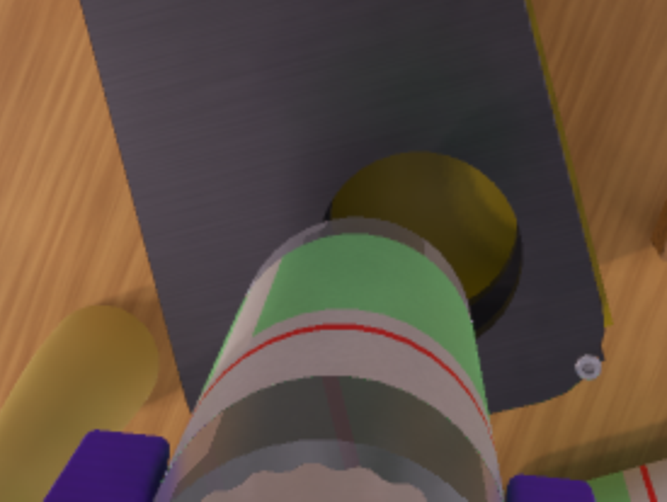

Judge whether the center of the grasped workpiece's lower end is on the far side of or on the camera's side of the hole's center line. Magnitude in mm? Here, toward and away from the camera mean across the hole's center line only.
4.3 mm to the far side
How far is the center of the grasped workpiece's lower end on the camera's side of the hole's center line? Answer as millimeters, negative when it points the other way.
-4.3
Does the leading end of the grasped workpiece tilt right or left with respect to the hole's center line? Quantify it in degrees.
3 degrees left
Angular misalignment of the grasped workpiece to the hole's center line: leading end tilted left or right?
left
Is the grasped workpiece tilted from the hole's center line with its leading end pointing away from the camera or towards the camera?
away
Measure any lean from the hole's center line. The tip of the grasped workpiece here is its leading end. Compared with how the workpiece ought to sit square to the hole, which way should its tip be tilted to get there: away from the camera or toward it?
Toward it
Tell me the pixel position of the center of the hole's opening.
x=419, y=253
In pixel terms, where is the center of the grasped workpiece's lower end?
x=356, y=329
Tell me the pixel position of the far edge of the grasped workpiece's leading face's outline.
x=338, y=432
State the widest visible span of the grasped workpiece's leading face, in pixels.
208
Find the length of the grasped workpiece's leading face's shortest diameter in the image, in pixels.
203
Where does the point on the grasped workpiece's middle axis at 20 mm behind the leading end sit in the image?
x=349, y=387
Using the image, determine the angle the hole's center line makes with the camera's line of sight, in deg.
22
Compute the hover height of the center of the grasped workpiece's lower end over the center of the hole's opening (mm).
25.2
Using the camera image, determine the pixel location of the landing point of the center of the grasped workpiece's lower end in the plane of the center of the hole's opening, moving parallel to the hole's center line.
x=371, y=266
